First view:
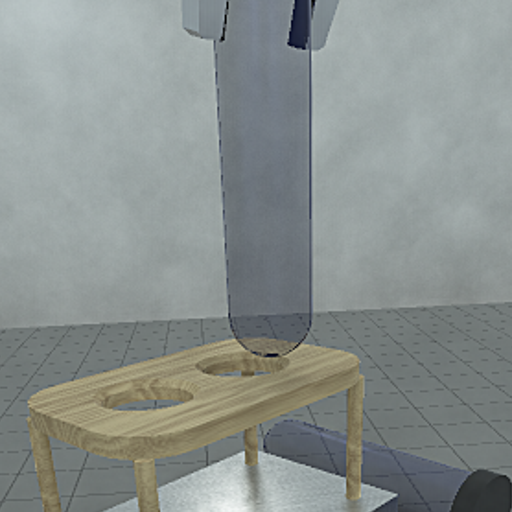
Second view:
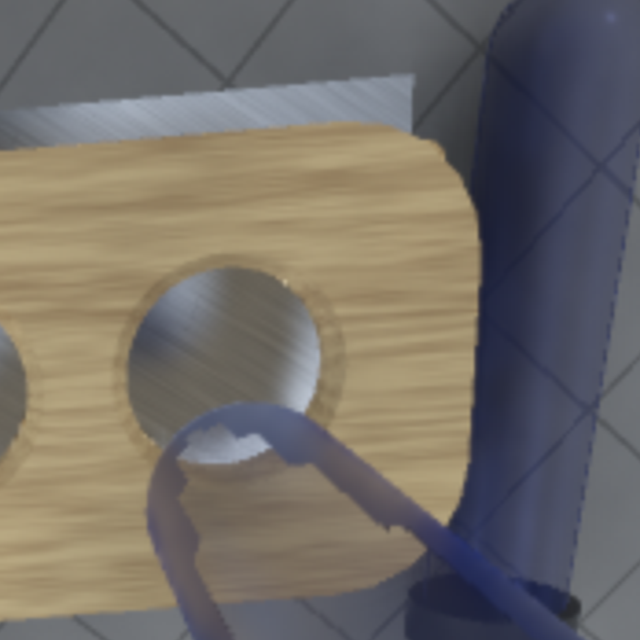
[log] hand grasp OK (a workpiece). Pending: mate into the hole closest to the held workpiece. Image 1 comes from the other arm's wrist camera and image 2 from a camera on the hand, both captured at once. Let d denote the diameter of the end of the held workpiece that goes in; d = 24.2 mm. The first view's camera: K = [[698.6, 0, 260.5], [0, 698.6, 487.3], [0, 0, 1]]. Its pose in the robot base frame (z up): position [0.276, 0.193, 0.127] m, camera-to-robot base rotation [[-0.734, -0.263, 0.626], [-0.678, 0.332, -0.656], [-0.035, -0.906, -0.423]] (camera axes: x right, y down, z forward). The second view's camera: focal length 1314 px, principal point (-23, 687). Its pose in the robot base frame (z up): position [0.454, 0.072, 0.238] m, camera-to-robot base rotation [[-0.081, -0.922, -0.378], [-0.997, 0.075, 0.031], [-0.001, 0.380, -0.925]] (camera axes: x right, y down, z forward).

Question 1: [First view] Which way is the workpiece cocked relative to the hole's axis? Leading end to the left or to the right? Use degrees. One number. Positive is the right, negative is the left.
0
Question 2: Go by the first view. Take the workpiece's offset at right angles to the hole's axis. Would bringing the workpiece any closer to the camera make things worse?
Yes
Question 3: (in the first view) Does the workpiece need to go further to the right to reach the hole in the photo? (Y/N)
N
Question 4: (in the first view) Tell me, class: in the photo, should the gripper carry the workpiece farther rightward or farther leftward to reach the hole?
It should carry it farther leftward.
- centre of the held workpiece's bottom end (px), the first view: (271, 355)
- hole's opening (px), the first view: (243, 363)
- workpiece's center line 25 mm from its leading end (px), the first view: (269, 267)
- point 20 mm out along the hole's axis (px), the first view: (239, 297)
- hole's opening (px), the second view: (229, 374)
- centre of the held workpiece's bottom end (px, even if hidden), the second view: (231, 482)
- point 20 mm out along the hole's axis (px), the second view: (260, 403)
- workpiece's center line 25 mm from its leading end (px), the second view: (272, 537)
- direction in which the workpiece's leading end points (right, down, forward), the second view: [0.00, -0.38, 0.93]
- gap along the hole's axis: 4.5 mm
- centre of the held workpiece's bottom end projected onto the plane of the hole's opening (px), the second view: (224, 474)
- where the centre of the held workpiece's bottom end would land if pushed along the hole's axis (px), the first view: (272, 370)
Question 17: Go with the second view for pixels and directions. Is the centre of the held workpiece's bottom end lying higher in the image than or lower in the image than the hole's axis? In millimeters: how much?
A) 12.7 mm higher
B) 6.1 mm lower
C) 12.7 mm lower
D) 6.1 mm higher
C
